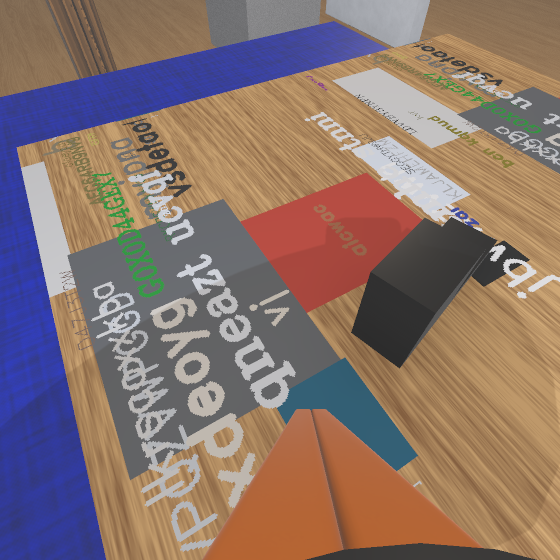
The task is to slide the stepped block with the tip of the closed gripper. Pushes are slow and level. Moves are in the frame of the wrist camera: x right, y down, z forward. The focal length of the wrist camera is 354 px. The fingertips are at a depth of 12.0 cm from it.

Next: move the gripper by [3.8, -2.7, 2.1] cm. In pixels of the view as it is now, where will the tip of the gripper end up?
[400, 327]

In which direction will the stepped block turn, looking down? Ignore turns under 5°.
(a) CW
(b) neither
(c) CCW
b

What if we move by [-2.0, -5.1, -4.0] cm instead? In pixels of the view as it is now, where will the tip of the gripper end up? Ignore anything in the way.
[236, 261]
